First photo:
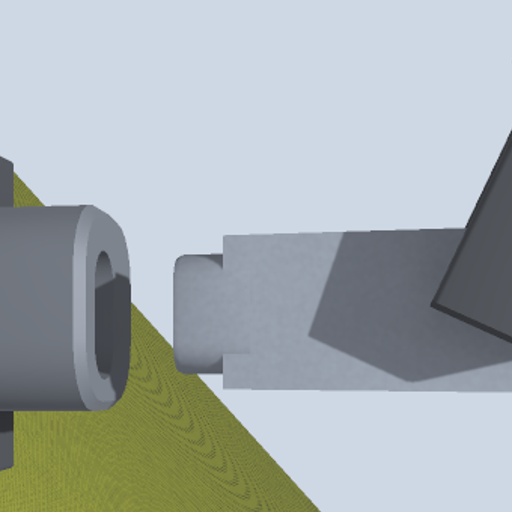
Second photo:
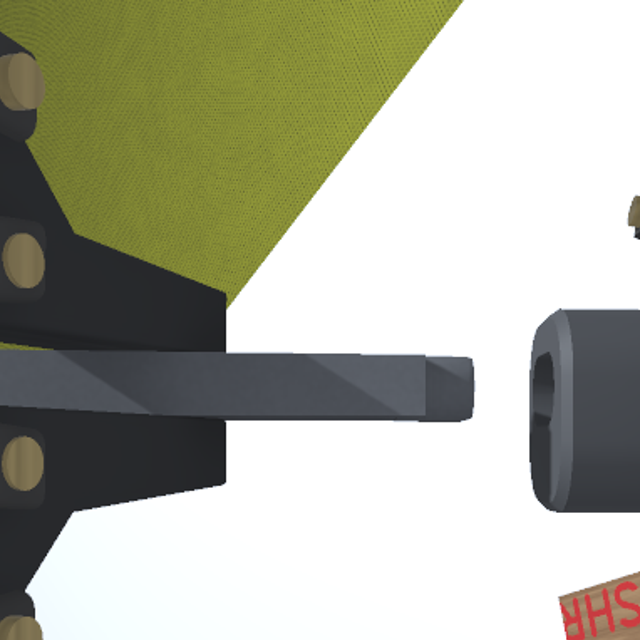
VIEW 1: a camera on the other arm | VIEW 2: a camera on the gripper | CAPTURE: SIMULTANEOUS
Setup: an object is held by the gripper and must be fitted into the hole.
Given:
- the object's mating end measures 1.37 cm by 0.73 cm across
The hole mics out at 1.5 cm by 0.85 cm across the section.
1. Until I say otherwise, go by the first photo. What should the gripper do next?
It's lined up and straight, so push it straight in.

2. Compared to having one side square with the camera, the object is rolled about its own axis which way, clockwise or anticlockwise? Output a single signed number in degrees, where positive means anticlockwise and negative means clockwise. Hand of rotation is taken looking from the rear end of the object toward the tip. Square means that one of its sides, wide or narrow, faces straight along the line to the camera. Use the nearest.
-3.5
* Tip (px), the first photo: [178, 314]
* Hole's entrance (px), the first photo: [104, 315]
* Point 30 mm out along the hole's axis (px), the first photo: [365, 312]
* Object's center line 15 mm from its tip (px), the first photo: [309, 313]
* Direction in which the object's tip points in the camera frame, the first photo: [-0.99, 0.00, 0.16]
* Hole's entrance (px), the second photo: [542, 390]
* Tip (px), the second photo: [468, 390]
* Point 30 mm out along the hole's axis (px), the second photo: [285, 388]
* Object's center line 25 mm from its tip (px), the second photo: [252, 388]
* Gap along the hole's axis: 8.8 mm
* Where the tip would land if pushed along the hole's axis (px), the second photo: [542, 390]
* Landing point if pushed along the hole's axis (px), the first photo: [104, 315]
